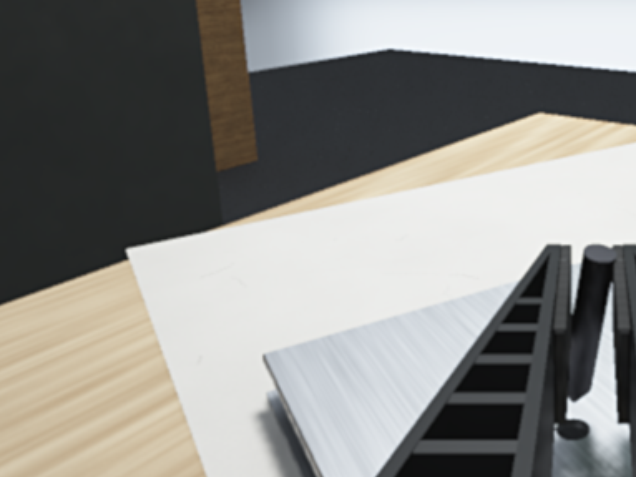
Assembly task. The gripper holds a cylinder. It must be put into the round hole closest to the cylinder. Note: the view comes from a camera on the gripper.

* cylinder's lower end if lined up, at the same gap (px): (573, 412)
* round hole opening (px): (573, 429)
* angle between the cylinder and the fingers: 82°
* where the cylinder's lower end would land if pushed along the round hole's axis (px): (573, 416)
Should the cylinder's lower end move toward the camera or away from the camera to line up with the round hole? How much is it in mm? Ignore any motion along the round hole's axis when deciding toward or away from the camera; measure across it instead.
toward, 3.7 mm
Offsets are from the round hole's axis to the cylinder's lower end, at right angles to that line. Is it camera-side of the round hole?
No.
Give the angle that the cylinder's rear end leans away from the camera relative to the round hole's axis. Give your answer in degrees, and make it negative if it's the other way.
-8
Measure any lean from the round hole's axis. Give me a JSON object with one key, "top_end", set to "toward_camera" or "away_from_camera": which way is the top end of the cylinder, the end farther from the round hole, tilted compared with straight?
{"top_end": "toward_camera"}
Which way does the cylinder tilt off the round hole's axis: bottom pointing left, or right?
left
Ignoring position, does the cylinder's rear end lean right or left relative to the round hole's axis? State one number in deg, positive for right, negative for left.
8
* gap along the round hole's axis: 3.6 mm
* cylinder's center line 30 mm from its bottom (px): (598, 262)
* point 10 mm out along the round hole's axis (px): (572, 380)
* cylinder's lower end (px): (573, 399)
